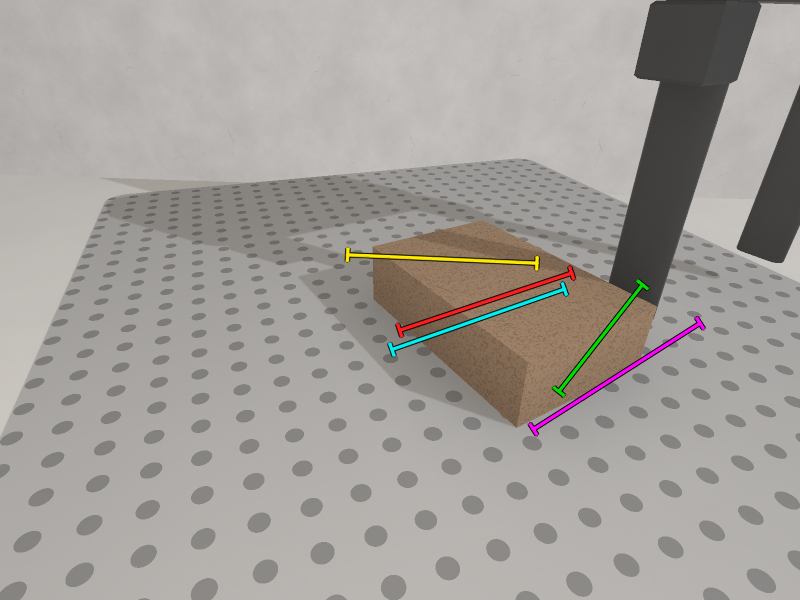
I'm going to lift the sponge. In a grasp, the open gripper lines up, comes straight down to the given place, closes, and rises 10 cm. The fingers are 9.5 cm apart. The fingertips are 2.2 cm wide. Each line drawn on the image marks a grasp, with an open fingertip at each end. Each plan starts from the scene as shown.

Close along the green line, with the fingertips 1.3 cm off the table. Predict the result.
A finger hits the sponge on the way in.

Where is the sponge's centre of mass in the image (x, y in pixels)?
(496, 302)

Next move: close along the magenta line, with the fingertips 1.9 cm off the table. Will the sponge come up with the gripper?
No

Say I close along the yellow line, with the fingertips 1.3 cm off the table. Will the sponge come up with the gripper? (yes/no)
no
